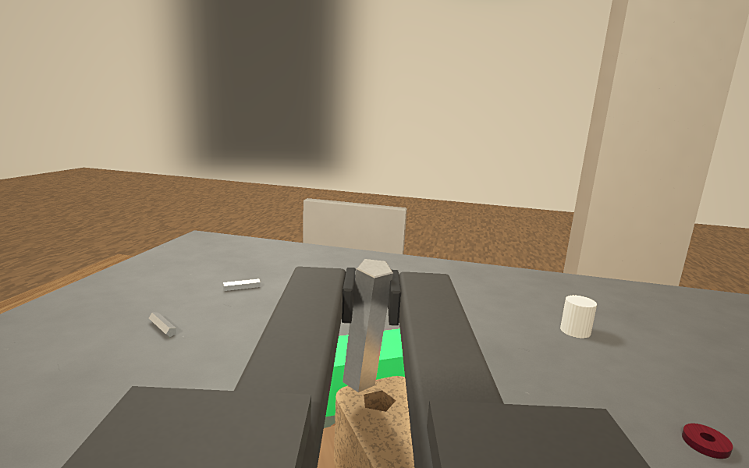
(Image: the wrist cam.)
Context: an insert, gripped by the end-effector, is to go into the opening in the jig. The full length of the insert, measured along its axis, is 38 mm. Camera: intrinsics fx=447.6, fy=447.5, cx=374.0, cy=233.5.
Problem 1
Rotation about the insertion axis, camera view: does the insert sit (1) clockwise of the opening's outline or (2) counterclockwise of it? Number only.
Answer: 1
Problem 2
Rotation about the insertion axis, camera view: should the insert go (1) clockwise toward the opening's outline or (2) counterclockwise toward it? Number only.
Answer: 2
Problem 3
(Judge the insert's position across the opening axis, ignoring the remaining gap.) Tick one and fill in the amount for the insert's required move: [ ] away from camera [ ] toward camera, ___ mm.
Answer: Toward camera, 0.8 mm
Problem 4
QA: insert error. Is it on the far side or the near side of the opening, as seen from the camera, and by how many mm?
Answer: Far side, 0.8 mm
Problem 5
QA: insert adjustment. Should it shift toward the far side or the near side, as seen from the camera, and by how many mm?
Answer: Near side, 0.8 mm
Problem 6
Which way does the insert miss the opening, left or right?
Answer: left
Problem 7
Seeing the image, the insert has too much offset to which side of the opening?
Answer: The left
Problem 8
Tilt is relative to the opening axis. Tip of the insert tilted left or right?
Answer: Left
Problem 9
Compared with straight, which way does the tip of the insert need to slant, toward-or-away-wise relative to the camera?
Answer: Toward the camera
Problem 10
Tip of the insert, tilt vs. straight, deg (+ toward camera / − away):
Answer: -9°
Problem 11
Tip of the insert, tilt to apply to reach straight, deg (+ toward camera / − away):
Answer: 9°
